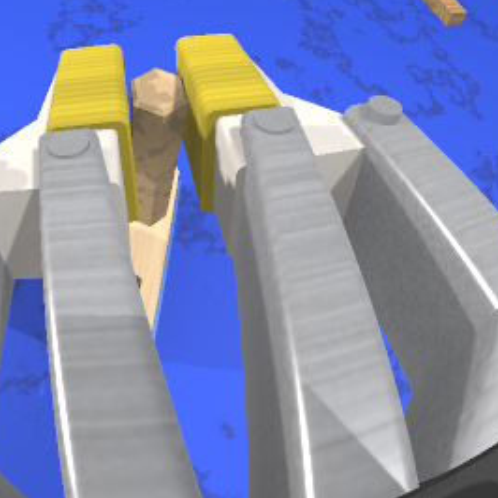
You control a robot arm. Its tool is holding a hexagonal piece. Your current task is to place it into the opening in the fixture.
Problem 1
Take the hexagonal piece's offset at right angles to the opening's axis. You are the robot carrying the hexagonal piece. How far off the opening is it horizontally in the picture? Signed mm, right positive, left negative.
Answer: +6.9 mm
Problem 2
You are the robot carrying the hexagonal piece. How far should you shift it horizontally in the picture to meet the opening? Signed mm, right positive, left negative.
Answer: -6.9 mm
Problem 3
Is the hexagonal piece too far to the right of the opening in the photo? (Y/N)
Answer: Y
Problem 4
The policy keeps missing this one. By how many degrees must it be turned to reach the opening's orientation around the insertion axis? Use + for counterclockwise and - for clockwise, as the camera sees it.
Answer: -16°
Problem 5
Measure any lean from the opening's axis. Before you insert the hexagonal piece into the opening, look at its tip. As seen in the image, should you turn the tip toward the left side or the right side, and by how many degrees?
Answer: The right side, 2 degrees
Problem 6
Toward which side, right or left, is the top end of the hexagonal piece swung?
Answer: right
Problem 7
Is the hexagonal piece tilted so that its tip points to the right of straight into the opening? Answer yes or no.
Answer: no
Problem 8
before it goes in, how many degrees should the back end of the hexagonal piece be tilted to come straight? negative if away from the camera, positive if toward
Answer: -3°
